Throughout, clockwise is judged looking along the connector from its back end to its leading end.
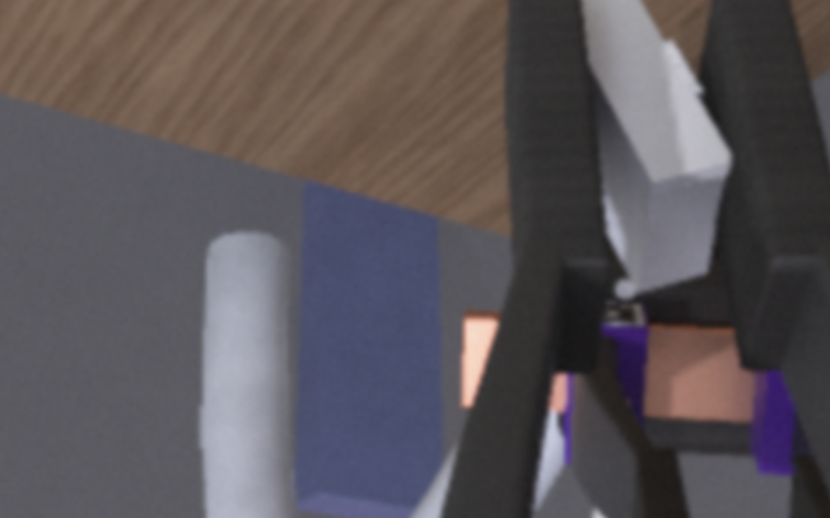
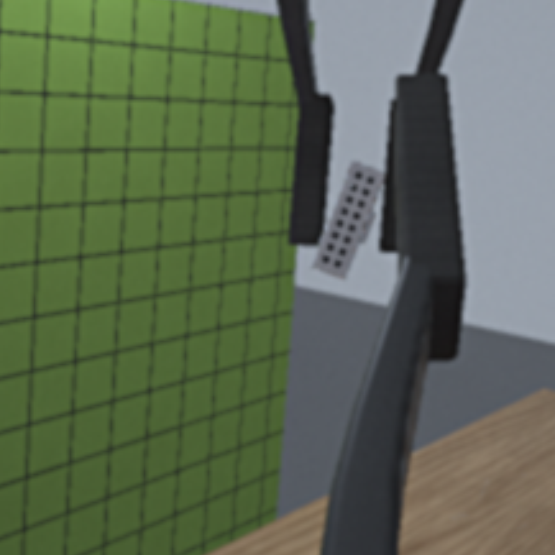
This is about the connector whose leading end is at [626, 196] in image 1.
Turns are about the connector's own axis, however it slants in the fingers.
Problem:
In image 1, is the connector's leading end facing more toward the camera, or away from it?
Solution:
away
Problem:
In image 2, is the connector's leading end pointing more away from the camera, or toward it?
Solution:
toward
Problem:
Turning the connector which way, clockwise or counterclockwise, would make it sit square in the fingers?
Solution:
clockwise
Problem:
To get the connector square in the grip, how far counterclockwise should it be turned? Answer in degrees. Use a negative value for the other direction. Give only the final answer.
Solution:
-16.7
